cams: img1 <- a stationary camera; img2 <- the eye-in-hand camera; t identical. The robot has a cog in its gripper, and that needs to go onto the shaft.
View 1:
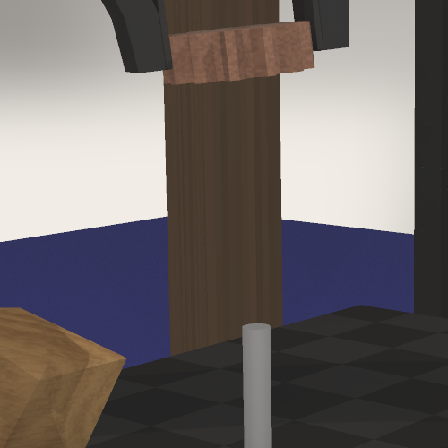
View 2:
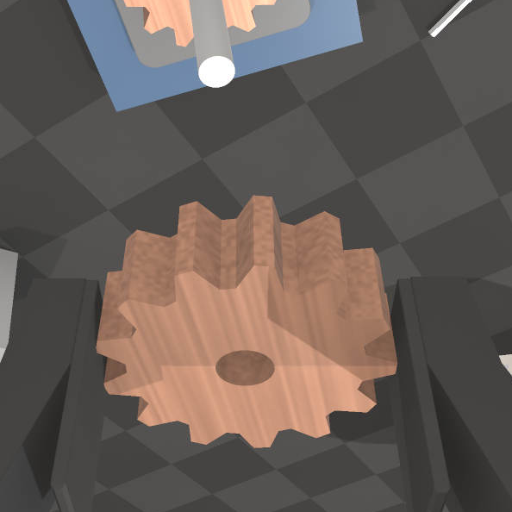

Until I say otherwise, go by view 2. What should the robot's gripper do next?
Tilt the cog's back end 6° right, pivoting on its leading end. Move the cog 1.3 mm right and 7.0 mm away from the camera. Then slide it straight on.
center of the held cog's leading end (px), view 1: (239, 75)
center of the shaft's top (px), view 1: (256, 326)
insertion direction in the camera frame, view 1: [0.00, 0.99, 0.15]
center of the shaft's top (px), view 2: (216, 72)
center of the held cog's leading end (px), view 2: (244, 299)
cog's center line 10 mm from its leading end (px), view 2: (244, 346)
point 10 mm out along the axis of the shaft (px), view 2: (220, 96)
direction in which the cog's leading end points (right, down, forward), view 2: [0.03, -0.72, 0.69]
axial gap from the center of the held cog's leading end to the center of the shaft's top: 79.2 mm
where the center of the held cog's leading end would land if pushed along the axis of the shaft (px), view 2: (207, 47)
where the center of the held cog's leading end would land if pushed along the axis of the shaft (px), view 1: (244, 322)
